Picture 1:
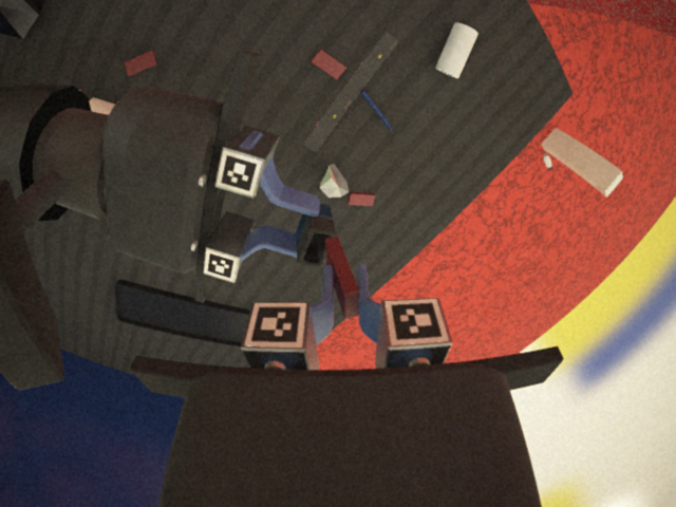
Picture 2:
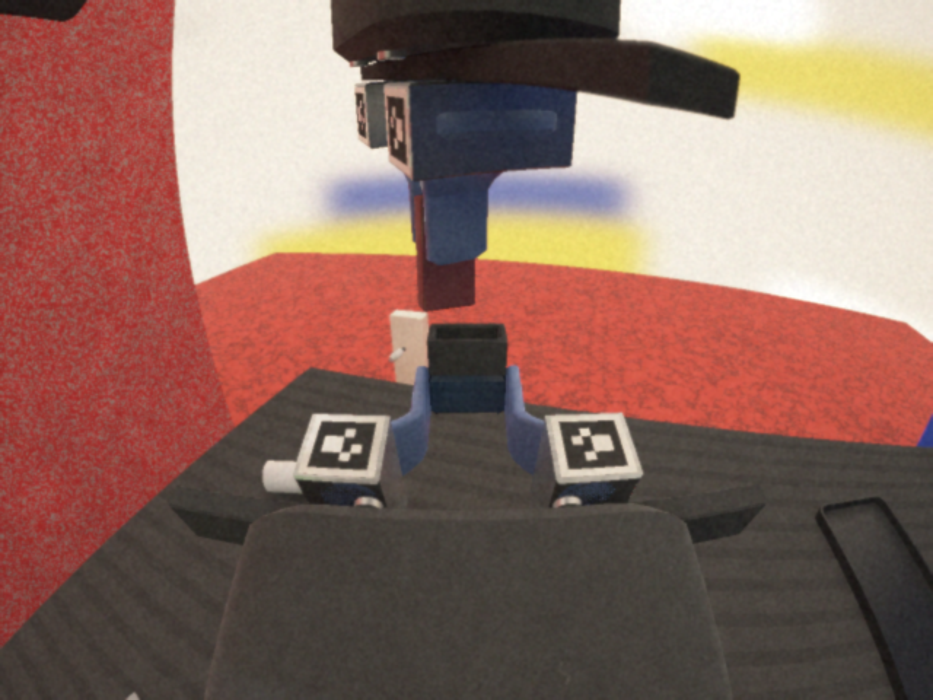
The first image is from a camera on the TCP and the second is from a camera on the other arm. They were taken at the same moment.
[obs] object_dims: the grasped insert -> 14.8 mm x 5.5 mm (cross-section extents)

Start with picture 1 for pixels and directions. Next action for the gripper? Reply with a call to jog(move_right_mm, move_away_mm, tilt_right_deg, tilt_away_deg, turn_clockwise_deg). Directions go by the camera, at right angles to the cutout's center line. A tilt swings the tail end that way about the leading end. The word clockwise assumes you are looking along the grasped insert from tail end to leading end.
jog(-6.4, 2.7, -5, -3, 23)
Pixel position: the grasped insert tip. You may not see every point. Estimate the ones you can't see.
(331, 250)
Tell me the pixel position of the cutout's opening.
(316, 249)
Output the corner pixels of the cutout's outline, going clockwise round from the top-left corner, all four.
(314, 232), (331, 236), (318, 264), (302, 262)
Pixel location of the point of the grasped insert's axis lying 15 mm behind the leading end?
(341, 276)
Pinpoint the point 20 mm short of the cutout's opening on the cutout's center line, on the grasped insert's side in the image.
(321, 283)
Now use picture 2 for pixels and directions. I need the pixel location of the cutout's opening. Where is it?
(467, 331)
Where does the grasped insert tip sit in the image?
(447, 306)
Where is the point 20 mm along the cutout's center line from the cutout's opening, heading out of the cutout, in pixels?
(467, 258)
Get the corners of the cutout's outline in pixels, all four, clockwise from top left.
(436, 325), (498, 325), (500, 338), (434, 338)
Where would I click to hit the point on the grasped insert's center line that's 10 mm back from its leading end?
(446, 269)
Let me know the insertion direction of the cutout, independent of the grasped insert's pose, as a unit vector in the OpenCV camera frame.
[0.00, 0.88, 0.48]
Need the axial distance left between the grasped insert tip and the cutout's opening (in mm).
5.4
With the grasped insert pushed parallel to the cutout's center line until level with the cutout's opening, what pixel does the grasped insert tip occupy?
(447, 324)
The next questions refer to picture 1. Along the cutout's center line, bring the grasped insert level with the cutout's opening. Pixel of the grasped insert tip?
(330, 242)
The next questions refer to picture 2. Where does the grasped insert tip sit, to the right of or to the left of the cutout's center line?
left
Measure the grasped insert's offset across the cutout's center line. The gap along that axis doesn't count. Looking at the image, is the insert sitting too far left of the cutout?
Yes
